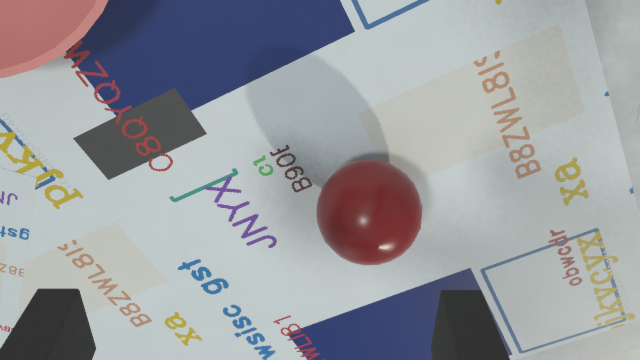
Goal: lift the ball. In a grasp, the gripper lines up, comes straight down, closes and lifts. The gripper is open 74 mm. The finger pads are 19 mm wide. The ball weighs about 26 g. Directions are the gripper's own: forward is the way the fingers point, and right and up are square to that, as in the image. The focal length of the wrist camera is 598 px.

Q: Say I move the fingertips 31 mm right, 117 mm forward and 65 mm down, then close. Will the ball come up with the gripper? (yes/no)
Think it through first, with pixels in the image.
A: Open fingertips: [273, 222] and [442, 223]
Their height above the table: 12 mm
Way in: clear.
The fingers overlap it by 31 mm from their tips.
Width at the pads: 42 mm
Once gripped, the pads press on it about 20° from head-on.
Weight: about 26 g
Center of mass: [369, 212], 13 mm horizontally from the middle of where it's gripped
The pads can hold that.
Answer: yes

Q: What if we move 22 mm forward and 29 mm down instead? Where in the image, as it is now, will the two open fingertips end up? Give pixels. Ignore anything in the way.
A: [134, 335] and [408, 335]
